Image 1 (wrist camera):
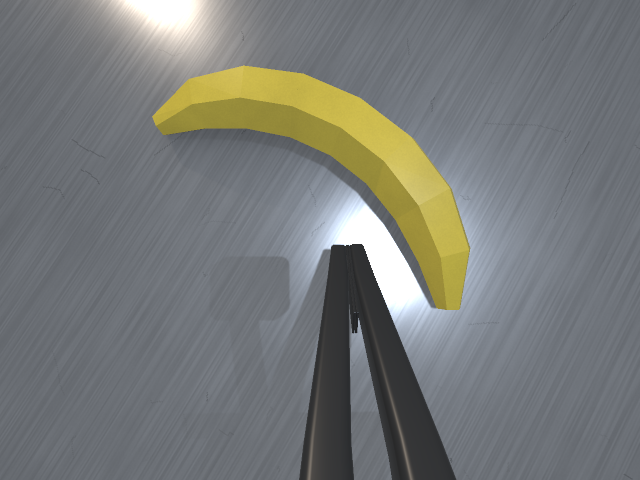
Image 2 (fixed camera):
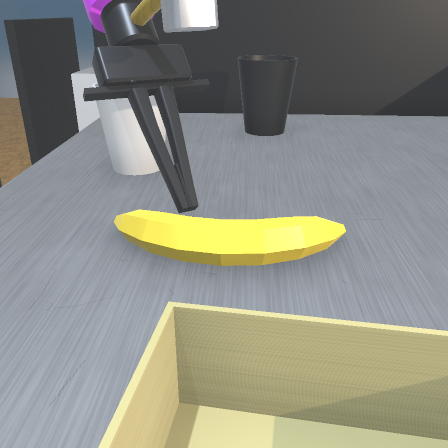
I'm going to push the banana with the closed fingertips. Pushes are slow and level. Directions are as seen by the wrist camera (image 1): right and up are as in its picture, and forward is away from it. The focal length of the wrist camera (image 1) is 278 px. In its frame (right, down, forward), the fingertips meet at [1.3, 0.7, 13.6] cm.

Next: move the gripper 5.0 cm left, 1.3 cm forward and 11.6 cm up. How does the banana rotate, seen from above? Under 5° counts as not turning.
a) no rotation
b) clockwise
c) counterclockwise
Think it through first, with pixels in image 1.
The push goes from [347, 254] to [252, 36].
In image 1, it goes mostly up.
The center of mass is at [335, 148].
The push's line passes left of the center of mass.
Pushing up, left of the center of mass, turns it clockwise.
Answer: b
